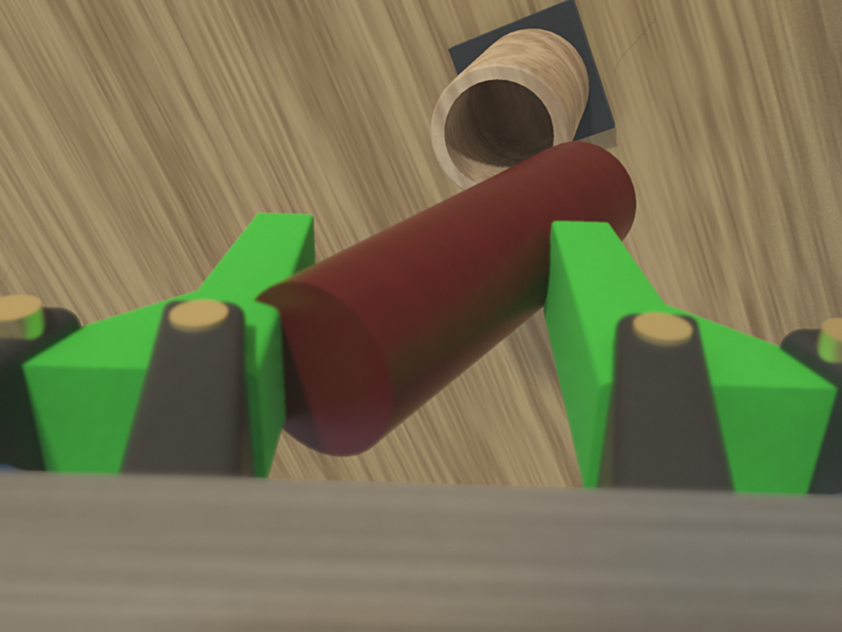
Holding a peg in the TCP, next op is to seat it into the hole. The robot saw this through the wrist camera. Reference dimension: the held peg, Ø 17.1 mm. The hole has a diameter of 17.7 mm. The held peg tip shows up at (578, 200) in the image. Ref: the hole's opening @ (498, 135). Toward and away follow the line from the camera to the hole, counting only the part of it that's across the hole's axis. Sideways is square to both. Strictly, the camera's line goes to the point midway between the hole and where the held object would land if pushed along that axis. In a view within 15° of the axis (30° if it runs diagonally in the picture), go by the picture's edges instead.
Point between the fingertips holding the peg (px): (431, 265)
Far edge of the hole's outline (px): (476, 183)
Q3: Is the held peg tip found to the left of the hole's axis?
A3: No
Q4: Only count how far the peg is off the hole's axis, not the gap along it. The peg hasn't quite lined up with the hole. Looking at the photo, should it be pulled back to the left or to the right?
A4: It should be pulled back to the left.
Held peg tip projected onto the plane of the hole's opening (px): (587, 172)
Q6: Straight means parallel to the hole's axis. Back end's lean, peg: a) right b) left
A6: b
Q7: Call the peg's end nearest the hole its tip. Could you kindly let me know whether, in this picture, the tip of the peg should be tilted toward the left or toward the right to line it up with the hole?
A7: The tip should be tilted toward the left.
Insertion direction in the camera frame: [0.25, -0.43, 0.87]
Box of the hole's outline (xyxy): [444, 79, 553, 188]
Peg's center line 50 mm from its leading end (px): (380, 328)
